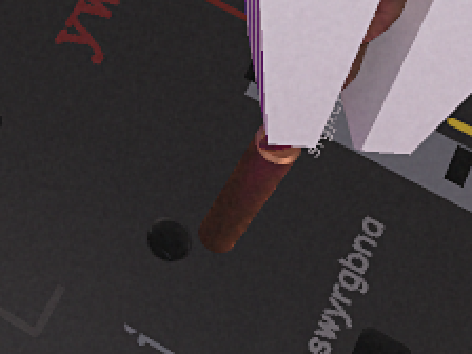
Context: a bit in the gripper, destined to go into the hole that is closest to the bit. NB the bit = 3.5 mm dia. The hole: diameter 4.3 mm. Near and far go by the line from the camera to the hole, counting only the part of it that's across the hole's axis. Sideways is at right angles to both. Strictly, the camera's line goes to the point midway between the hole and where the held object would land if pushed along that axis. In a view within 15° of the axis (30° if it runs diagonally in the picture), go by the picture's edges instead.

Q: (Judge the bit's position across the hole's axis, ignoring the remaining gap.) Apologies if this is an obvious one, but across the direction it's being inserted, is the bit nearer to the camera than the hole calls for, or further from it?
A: nearer
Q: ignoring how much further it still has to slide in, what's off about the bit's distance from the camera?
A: it's too close
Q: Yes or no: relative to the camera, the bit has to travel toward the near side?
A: No
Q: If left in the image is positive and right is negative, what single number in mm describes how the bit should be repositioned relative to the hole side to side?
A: +3.6 mm
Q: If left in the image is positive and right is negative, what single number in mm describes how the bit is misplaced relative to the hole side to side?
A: -3.6 mm
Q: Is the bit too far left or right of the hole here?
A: right
